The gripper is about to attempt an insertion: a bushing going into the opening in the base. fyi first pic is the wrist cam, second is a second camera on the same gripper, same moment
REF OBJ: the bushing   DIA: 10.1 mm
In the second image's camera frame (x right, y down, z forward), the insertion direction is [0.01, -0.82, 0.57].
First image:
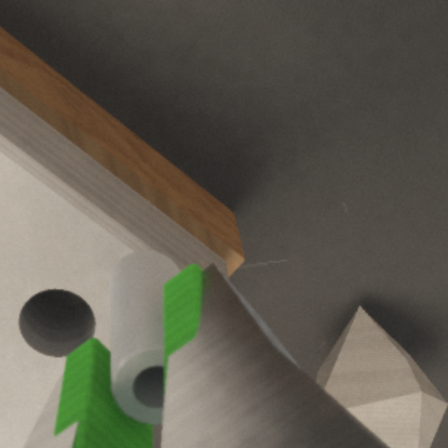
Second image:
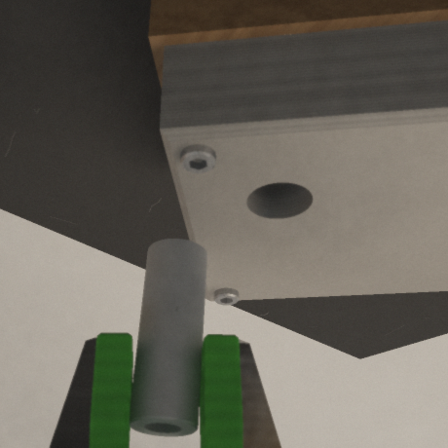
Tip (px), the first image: (145, 284)
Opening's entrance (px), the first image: (57, 323)
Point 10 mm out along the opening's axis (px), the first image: (52, 355)
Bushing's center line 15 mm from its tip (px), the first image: (150, 333)
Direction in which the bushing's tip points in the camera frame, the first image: [-0.05, -0.46, 0.89]
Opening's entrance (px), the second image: (279, 201)
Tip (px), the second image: (177, 253)
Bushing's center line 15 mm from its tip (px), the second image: (170, 338)
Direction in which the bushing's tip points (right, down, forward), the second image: [0.06, -0.81, 0.58]
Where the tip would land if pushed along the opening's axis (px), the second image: (179, 198)
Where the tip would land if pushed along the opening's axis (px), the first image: (145, 251)
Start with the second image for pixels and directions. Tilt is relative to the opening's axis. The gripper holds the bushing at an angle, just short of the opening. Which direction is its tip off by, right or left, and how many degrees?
Right, 3 degrees
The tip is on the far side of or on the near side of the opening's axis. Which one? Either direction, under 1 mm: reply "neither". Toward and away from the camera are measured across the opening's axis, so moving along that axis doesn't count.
Near side
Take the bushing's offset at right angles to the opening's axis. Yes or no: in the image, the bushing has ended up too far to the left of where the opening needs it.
Yes
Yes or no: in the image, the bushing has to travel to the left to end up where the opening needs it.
No
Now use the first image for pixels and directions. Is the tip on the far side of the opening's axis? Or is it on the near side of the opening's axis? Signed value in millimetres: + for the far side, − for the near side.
-13.2
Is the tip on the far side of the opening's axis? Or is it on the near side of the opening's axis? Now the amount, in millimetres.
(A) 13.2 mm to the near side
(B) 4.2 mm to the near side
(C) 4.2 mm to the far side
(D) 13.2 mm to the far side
A
